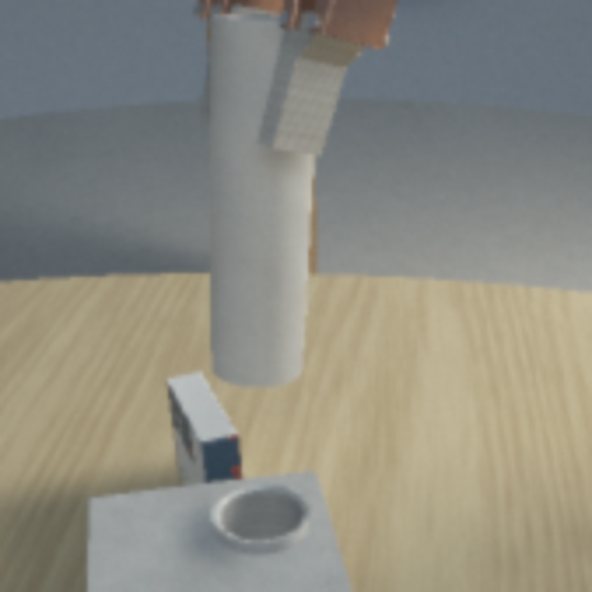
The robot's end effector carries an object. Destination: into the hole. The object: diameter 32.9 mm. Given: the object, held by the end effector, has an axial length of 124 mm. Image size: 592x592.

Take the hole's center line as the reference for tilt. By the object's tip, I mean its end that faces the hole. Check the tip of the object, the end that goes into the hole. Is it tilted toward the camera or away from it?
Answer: Toward the camera
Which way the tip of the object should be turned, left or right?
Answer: It should be turned to the right.
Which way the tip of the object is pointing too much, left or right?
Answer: It points too much to the left.
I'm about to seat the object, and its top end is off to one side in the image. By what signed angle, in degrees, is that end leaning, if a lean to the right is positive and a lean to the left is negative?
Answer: 4°
